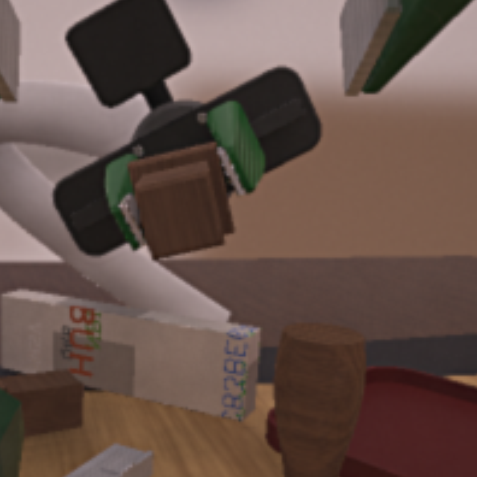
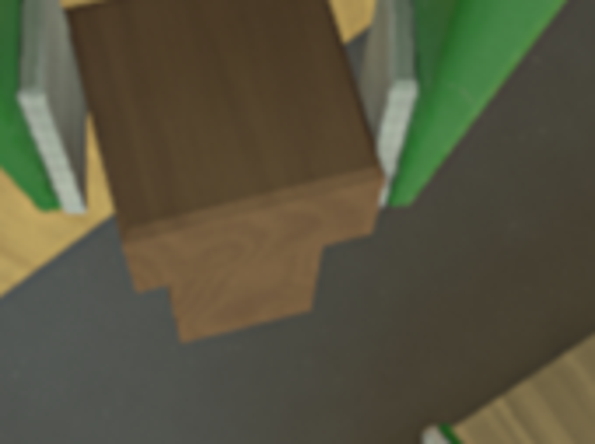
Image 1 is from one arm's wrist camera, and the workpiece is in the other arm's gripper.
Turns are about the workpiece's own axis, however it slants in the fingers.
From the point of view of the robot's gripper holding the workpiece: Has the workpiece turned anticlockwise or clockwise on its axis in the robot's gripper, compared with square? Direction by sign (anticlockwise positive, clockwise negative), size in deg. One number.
14.0
